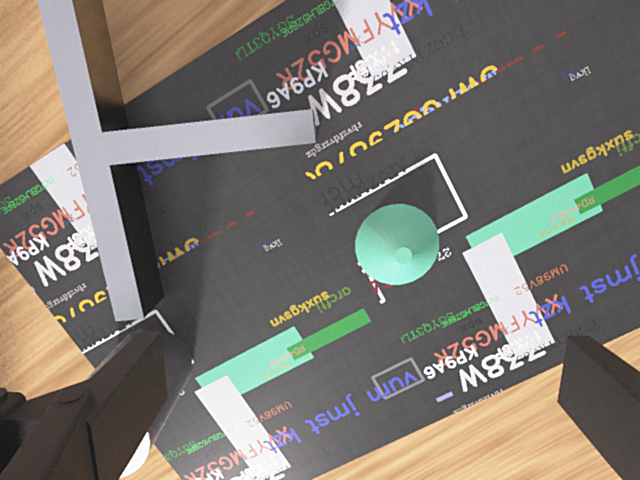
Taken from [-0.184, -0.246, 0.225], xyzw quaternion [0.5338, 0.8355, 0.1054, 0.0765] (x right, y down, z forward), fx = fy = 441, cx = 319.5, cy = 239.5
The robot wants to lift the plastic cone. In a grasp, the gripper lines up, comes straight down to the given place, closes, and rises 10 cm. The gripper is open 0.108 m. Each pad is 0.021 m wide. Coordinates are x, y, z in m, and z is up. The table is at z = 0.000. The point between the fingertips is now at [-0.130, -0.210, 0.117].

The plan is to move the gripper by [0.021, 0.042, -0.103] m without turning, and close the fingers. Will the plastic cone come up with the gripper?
No

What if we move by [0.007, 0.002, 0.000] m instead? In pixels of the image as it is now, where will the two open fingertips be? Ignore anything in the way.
[162, 386] and [554, 391]

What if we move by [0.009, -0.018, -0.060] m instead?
[167, 288] and [434, 290]

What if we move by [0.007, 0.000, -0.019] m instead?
[179, 349] and [519, 353]
